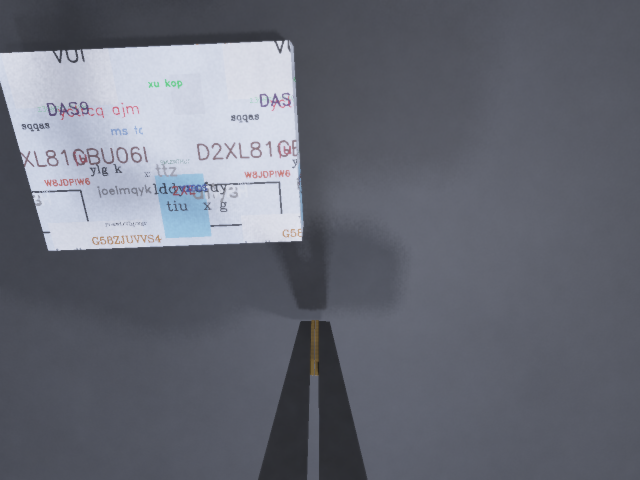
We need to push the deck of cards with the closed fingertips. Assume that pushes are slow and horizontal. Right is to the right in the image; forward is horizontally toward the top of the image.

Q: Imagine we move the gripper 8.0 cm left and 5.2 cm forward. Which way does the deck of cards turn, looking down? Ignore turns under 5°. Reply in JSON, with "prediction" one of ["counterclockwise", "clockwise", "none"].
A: {"prediction": "clockwise"}

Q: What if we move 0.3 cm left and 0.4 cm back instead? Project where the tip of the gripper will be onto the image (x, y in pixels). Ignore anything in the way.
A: (307, 335)

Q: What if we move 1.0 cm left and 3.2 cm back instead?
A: (291, 391)

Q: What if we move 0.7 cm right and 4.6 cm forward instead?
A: (335, 216)

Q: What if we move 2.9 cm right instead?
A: (388, 326)

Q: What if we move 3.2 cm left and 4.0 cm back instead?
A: (241, 408)
